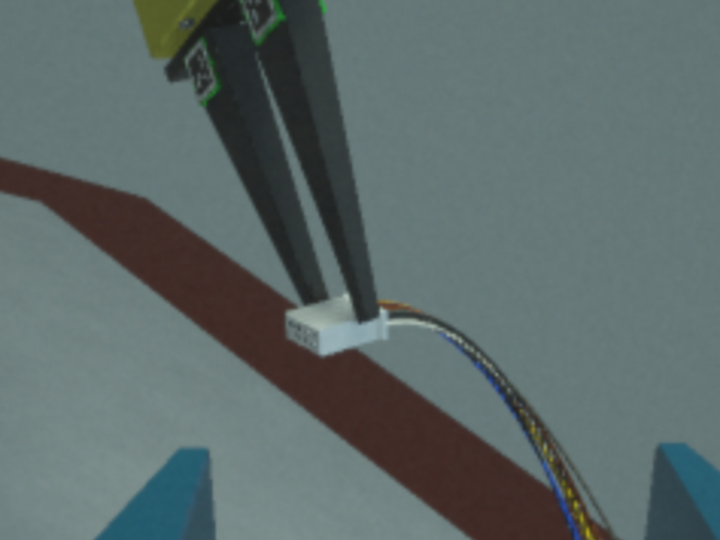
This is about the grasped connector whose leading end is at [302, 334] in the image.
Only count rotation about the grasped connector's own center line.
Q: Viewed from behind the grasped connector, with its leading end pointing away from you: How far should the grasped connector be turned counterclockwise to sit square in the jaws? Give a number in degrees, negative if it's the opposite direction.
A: -29

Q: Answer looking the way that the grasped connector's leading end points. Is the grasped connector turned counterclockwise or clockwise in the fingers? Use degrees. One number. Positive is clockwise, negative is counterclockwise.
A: -29

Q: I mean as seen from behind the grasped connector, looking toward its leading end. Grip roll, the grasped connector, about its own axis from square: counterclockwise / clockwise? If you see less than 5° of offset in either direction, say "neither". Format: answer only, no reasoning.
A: Counterclockwise

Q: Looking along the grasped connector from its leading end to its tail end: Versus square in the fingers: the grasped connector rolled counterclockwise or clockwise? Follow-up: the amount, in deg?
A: 29° clockwise
